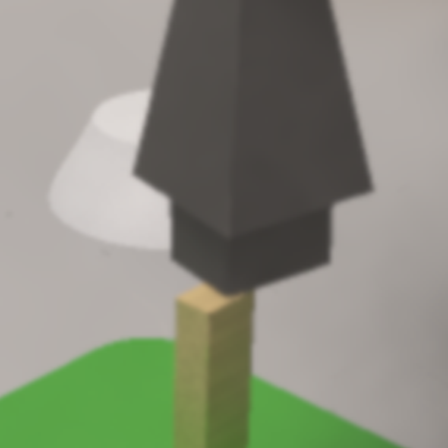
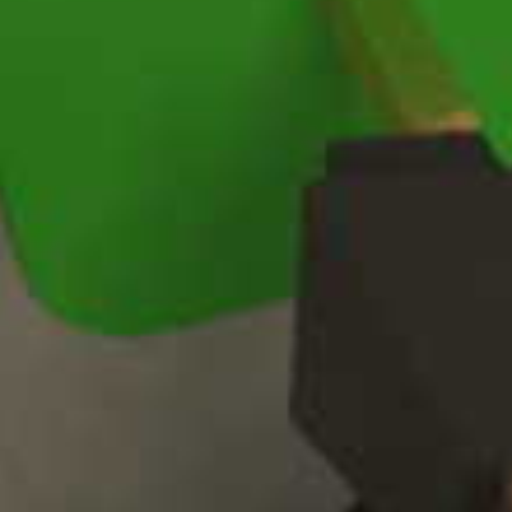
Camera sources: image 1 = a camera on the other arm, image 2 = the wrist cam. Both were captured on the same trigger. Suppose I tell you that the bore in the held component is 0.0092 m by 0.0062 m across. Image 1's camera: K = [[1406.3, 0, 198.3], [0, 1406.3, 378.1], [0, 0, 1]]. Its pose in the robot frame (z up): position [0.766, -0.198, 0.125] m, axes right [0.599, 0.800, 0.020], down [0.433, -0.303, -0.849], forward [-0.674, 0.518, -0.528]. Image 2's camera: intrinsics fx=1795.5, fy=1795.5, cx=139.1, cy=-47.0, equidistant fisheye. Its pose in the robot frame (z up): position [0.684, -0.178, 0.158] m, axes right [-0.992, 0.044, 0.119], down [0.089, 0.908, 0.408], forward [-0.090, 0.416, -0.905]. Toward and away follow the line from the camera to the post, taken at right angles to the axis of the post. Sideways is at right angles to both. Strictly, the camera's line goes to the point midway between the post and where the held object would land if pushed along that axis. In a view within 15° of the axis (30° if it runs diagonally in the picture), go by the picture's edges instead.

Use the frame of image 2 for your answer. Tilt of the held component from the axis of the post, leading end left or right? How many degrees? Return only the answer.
1° left
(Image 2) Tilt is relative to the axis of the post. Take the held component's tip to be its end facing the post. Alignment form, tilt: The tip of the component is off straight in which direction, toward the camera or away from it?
The tip is off straight by 2° away from the camera.
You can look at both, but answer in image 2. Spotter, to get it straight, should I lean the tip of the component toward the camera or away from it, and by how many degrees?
Toward the camera, 2°
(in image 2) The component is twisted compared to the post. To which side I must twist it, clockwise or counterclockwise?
Counterclockwise
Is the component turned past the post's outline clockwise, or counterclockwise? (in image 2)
clockwise
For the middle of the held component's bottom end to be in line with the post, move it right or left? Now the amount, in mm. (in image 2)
5 mm right
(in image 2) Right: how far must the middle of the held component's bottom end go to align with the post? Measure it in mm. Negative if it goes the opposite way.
5
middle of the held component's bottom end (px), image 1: (250, 262)
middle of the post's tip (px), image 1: (215, 293)
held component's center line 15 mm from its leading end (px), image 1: (251, 140)
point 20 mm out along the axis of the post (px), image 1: (220, 135)
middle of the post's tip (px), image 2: (449, 163)
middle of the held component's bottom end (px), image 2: (398, 222)
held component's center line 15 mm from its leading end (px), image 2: (454, 336)
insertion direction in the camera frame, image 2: [-0.12, -0.41, 0.90]
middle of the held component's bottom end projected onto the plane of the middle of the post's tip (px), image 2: (378, 178)
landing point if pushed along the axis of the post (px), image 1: (248, 310)
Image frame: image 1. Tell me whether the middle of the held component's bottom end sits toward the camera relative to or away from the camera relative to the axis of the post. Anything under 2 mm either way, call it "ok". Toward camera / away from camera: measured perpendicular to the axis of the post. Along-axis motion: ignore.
toward
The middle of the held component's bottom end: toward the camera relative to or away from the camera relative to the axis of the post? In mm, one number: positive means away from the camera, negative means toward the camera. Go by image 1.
-4
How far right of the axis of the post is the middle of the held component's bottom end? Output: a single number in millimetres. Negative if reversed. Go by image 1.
4
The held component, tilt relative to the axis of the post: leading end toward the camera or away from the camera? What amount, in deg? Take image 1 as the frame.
1° away
